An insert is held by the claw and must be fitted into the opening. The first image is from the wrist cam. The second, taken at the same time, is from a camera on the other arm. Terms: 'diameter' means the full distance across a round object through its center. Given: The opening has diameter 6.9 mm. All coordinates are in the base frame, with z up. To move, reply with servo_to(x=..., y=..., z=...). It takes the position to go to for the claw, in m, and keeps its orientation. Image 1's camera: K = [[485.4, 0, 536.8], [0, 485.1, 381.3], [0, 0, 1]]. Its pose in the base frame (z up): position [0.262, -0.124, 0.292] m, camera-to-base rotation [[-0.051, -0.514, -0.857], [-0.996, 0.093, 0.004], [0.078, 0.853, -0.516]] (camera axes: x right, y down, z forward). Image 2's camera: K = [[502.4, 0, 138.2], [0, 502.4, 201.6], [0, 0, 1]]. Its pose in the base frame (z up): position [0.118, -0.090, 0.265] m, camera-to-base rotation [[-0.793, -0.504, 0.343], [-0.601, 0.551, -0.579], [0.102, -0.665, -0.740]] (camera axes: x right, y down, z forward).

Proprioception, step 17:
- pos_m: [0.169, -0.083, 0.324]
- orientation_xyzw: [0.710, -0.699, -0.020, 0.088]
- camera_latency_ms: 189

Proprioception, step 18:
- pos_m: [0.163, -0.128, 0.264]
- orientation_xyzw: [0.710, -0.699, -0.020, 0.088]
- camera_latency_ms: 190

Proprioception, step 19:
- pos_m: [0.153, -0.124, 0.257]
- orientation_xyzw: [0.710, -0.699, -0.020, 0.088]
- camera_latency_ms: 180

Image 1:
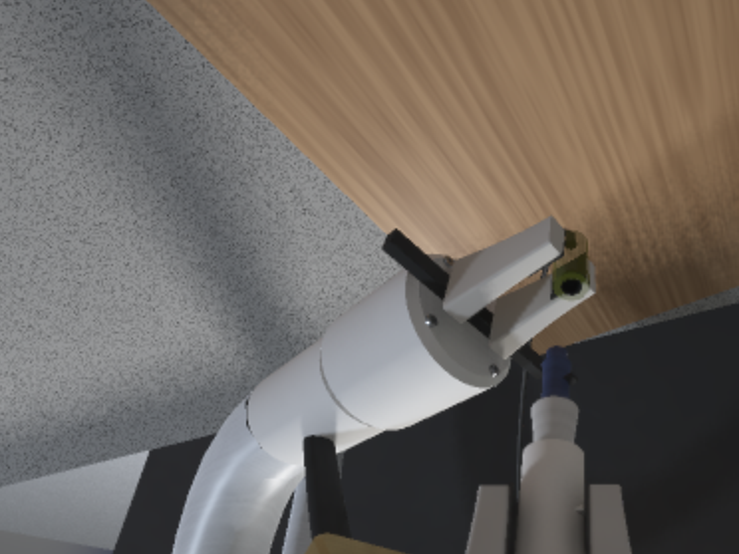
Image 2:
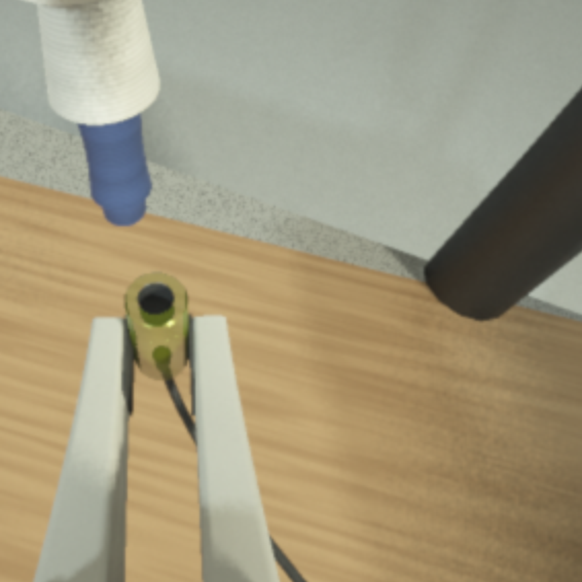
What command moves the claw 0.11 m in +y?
servo_to(x=0.153, y=-0.014, z=0.257)
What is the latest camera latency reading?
180 ms
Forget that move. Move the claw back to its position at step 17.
servo_to(x=0.169, y=-0.083, z=0.324)
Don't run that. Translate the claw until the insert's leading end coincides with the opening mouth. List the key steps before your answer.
Now at [0.153, -0.124, 0.257]
Move by [-0.005, -0.008, -0.029]
x: 0.153 - 0.005 = 0.148
y: -0.124 - 0.008 = -0.132
z: 0.257 - 0.029 = 0.228
So: servo_to(x=0.148, y=-0.132, z=0.228)
